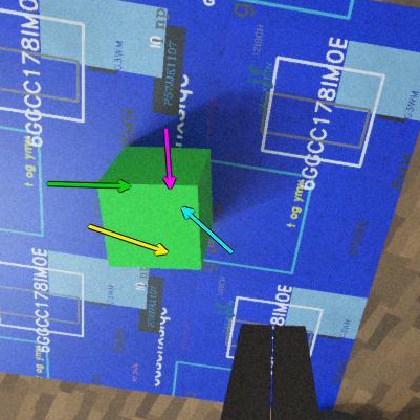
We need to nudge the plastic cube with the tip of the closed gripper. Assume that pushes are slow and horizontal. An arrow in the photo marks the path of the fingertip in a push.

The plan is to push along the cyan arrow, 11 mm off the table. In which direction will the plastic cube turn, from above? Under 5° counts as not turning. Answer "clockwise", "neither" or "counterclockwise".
neither
